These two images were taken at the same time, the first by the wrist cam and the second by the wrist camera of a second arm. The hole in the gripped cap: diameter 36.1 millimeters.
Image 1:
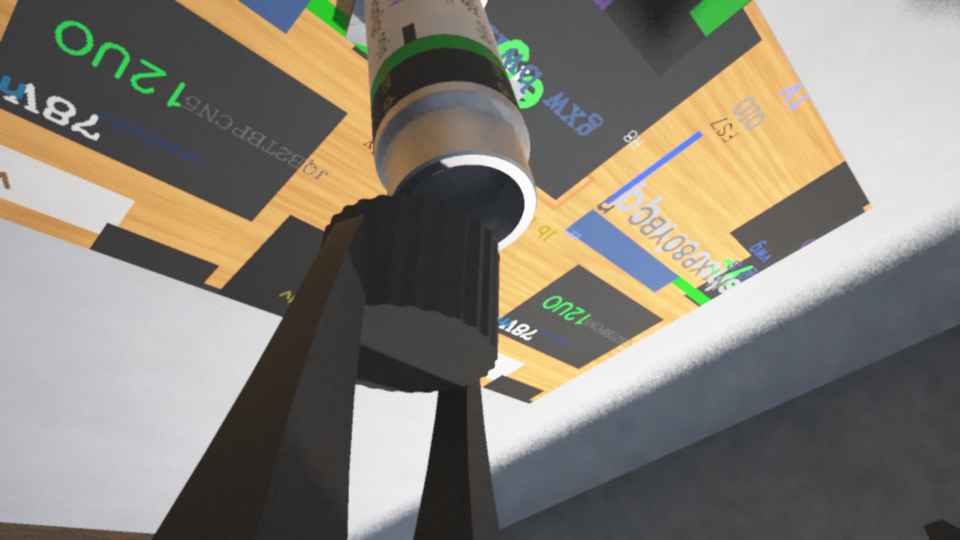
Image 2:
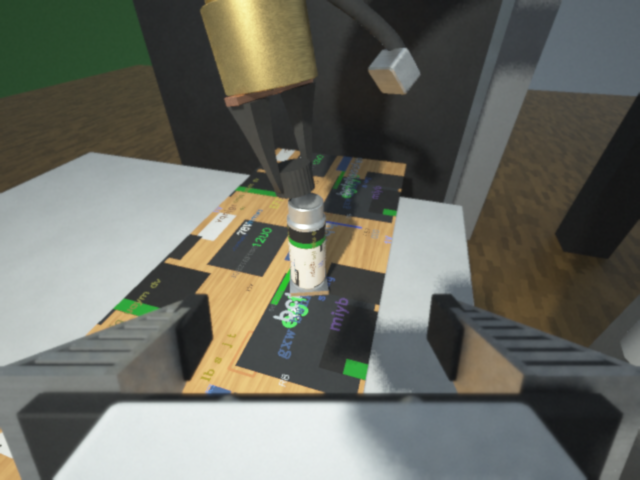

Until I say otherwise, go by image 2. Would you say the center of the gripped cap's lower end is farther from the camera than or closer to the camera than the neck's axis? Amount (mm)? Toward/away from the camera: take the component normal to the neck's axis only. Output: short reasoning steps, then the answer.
Image 2: leading end at [295, 190], neck at [305, 200]
Image 1: leading end at [412, 253], neck at [464, 213]
Let g be the gap along the axis, d the offset away from image 2's camera, and s the offset to the right in image 2
s ≈ -9.6 mm
In image 2 it looks 10.6 mm out along the axis: 0.85 g + 0.52 d + 0.01 s = 10.6
In image 1 it looks -13.6 mm across the axis (right is positive): -0.85 d + 0.53 s = -13.6
Solving: g = 6.5 mm, d = 10.0 mm
Answer: Farther, 10.0 mm
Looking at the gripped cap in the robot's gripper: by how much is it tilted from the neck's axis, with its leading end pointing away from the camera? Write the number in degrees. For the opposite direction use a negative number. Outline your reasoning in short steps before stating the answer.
If it were straight, the gripped cap would be seen about 61° from end-on
It's seen about 69° from end-on
Its rear end leans 69 - 61 = 8° farther from the camera, so its leading end points closer to the camera
Answer: -8
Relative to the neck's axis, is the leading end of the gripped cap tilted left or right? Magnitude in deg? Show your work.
Leading end at [295, 190]
20 mm back along its center line: [290, 170]
If it were straight, that would be at [294, 171]
The difference has a component of 3.5 px left
At about 1.05 px/mm, that's 3.5 / 1.05 = 3.3 mm
Its rear end leans asin(3.3 / 20) = 9° that way, so its leading end points right
Answer: Right, 9 deg
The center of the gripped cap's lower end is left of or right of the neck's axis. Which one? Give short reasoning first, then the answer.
Leading end at [295, 190], neck at [305, 200]
Gap along the axis ≈ 6.4 mm
Pushed straight on, it lands at [295, 195]
Its miss has a component of 9.7 px left
Scale that way ≈ 1.01 px/mm
Offset = 9.7 / 1.01 = 9.6 mm
Answer: Left
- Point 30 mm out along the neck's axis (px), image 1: [486, 318]
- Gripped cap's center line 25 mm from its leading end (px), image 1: [399, 352]
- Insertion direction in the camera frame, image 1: [-0.16, -0.76, 0.64]
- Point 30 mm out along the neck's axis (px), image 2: [304, 172]
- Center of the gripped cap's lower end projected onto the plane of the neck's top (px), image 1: [410, 233]
